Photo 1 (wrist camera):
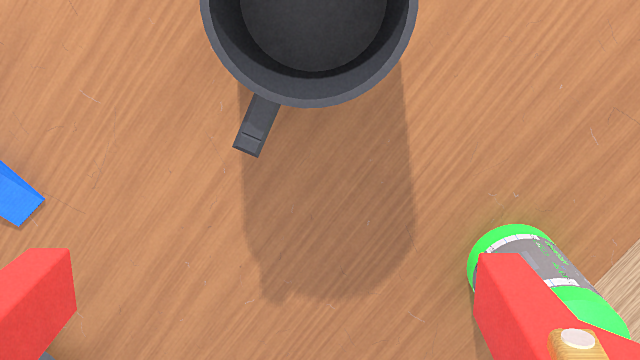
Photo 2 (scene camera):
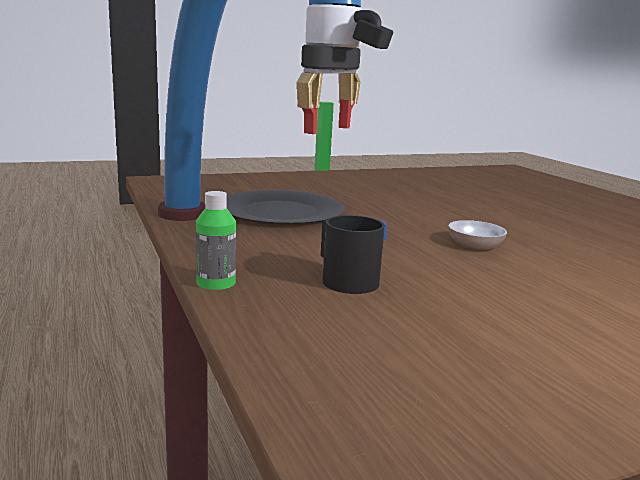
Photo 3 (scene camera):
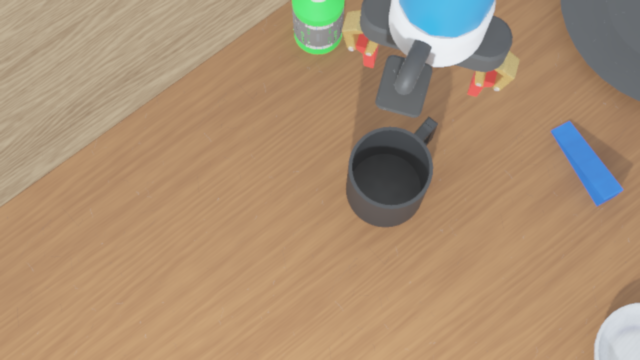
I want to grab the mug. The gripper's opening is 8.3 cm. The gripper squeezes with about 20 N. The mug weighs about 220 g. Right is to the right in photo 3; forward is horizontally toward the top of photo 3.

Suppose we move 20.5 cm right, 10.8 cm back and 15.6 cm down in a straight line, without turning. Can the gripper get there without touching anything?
Yes.
